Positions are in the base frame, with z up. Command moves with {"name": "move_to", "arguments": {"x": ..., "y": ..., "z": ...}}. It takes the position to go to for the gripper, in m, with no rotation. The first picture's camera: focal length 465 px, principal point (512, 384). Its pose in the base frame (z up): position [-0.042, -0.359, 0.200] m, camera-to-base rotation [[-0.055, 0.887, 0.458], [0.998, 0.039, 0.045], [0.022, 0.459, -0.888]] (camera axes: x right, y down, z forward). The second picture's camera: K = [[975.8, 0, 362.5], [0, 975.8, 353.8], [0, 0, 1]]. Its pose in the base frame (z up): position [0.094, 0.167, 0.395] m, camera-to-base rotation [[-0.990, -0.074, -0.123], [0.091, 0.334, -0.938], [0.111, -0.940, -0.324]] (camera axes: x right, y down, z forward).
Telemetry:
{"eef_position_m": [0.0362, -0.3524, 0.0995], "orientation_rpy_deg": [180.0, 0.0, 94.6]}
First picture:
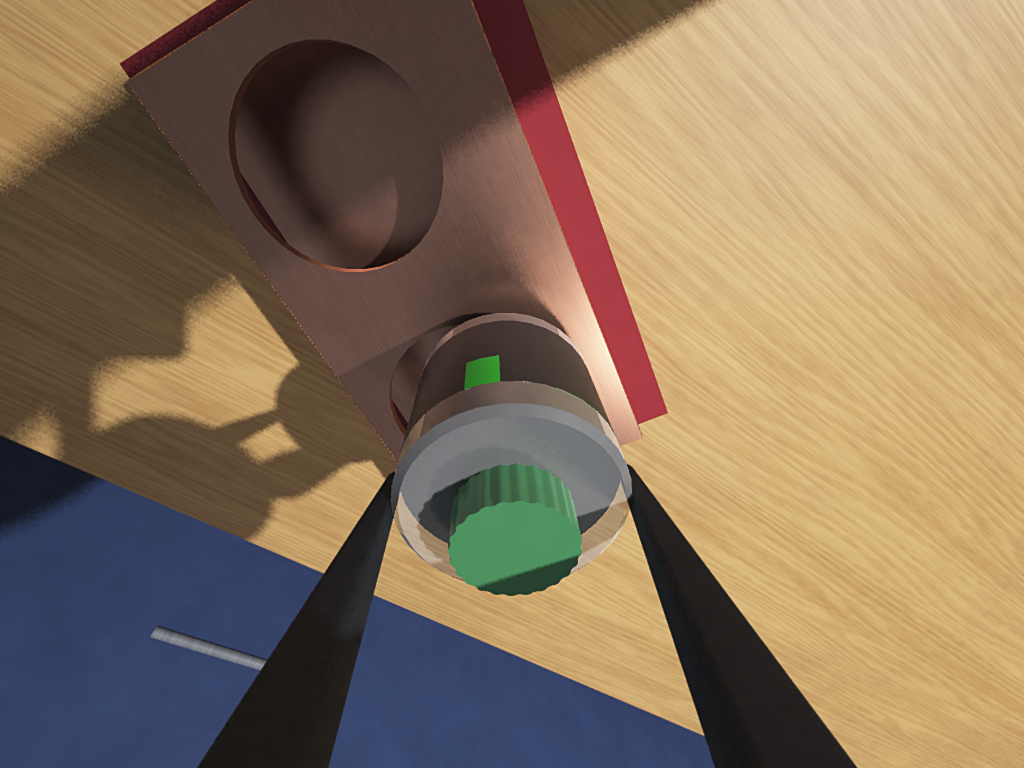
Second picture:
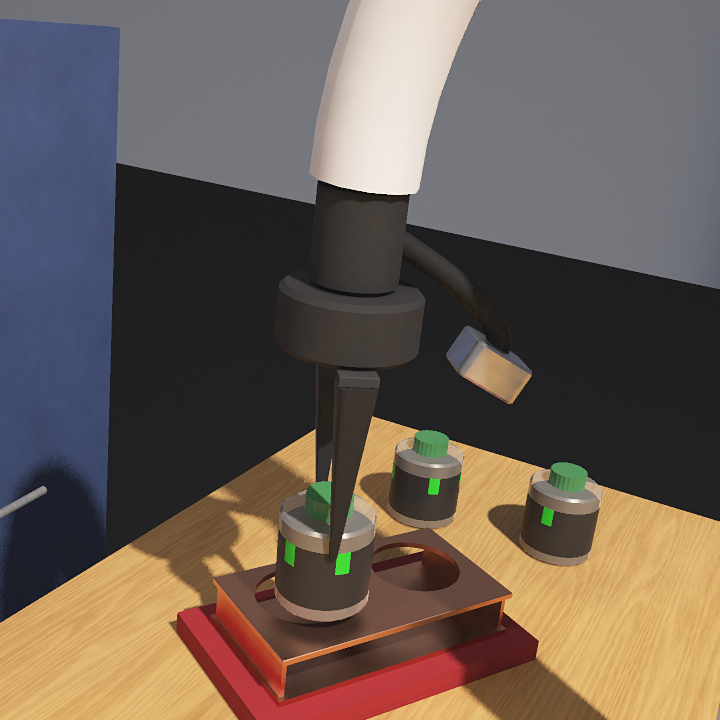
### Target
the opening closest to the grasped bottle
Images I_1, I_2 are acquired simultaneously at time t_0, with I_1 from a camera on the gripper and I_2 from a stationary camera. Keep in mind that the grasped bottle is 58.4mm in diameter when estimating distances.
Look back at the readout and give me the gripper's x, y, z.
[0.0362, -0.3524, 0.0995]
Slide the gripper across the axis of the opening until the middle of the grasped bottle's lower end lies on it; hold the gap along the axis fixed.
{"name": "move_to", "arguments": {"x": 0.0462, "y": -0.3641, "z": 0.0995}}
